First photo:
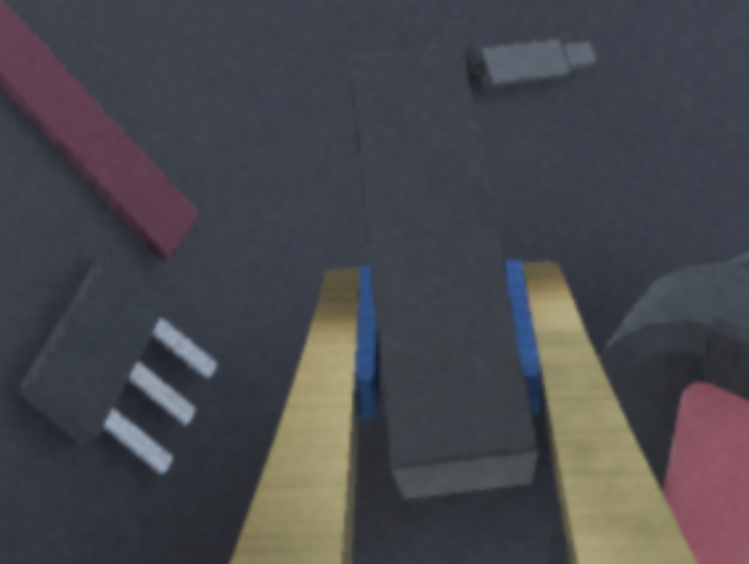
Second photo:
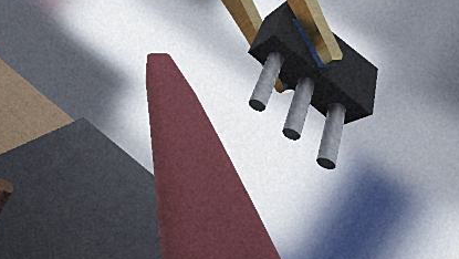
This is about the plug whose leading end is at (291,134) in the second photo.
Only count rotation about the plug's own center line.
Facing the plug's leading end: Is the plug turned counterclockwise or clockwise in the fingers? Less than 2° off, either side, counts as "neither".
clockwise
